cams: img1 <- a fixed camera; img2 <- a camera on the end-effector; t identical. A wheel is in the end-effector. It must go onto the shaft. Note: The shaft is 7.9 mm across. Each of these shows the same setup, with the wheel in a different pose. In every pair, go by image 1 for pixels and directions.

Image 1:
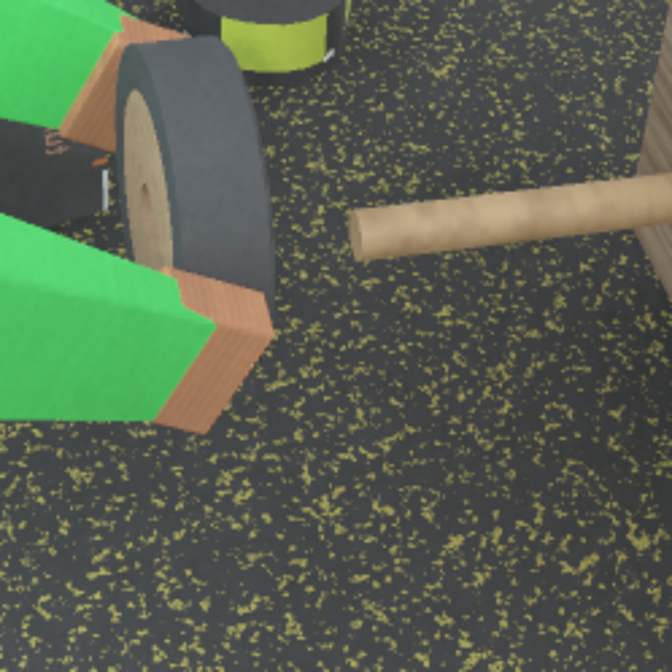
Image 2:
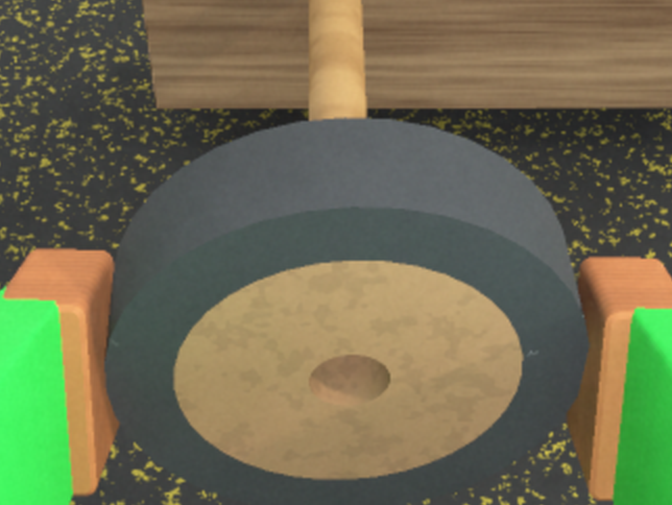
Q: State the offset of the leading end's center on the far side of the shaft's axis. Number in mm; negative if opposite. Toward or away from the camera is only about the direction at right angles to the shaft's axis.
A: -6.7
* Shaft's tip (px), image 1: (355, 235)

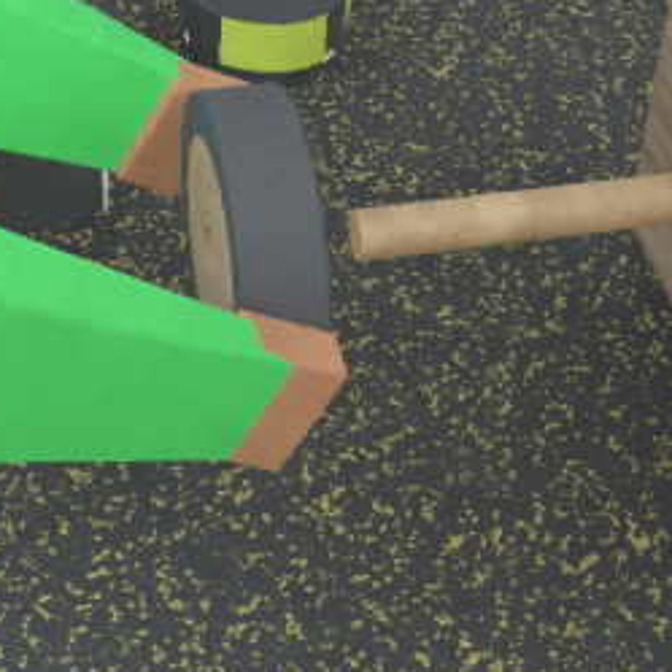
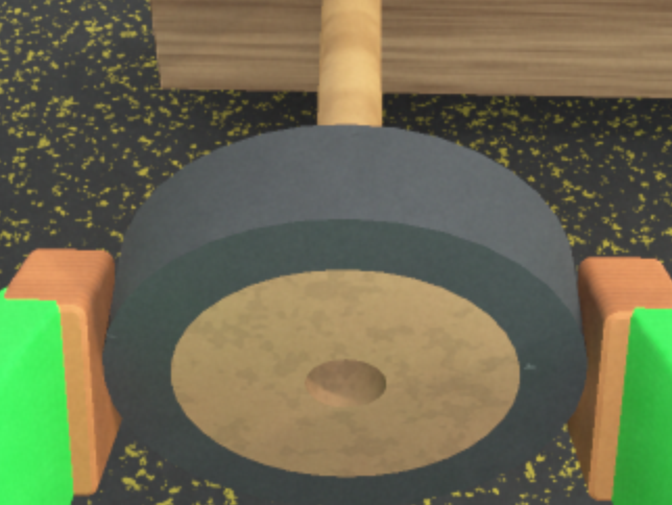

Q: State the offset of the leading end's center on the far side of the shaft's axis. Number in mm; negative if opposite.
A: 0.0
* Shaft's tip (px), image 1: (355, 235)

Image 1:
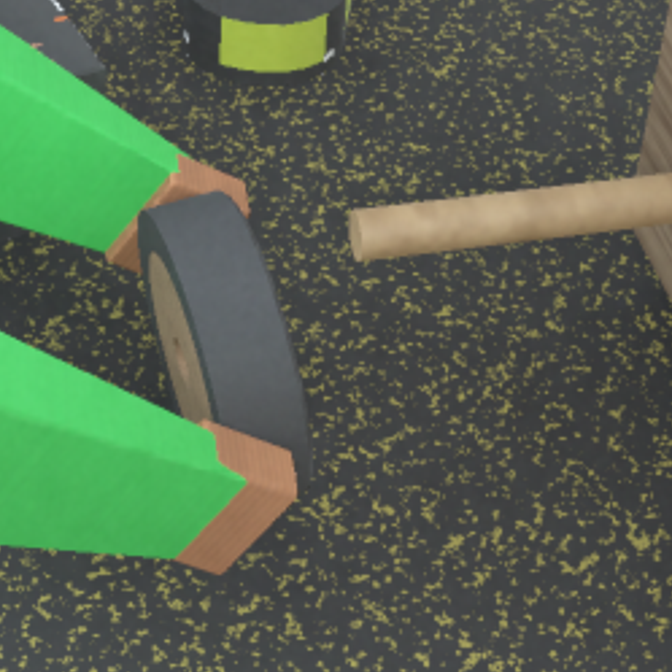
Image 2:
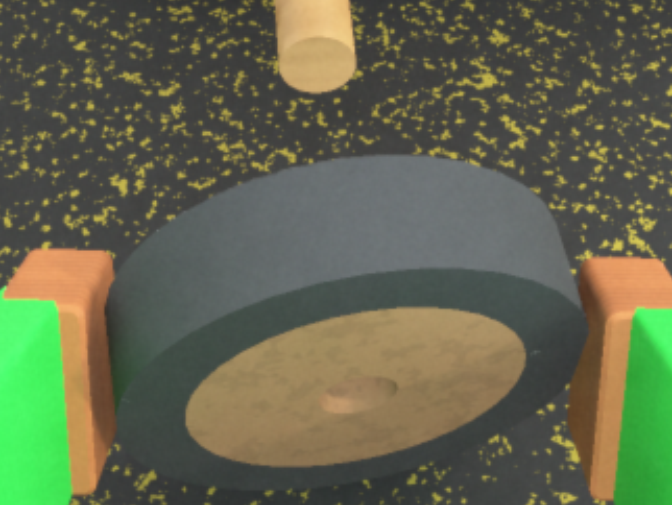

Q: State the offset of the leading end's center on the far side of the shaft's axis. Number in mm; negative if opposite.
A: 13.5
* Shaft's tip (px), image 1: (355, 235)

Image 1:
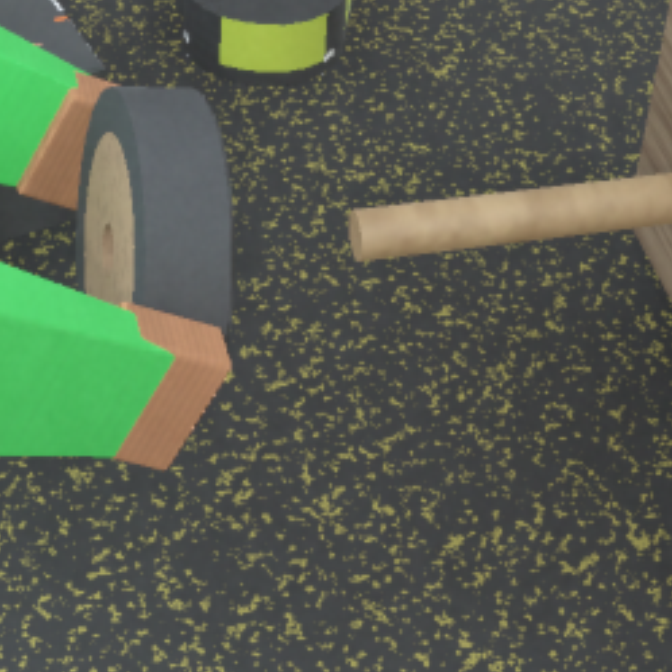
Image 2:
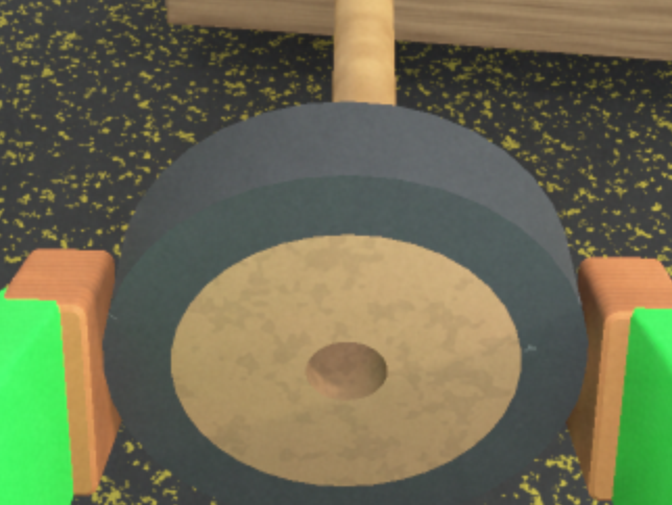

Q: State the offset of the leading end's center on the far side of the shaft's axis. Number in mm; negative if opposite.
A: 1.9
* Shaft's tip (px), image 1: (355, 235)

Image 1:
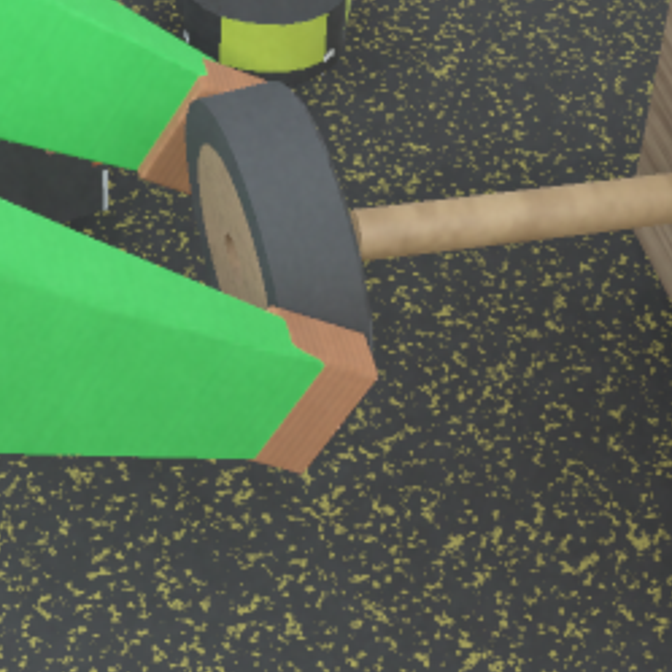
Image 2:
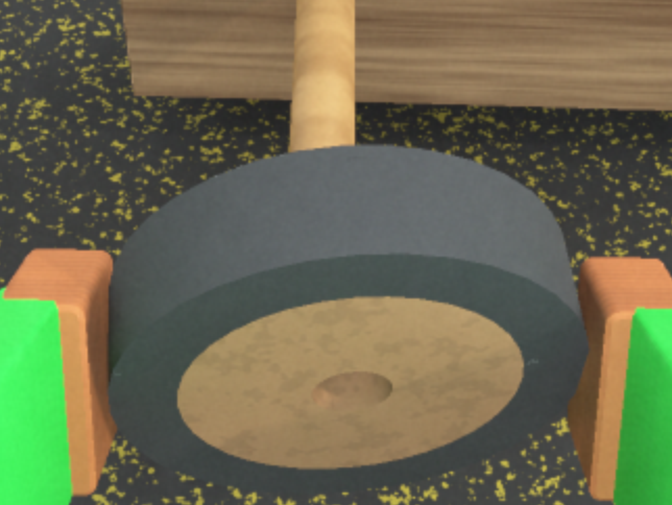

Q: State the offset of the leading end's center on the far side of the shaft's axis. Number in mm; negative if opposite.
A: -3.6
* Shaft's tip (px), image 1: (355, 235)
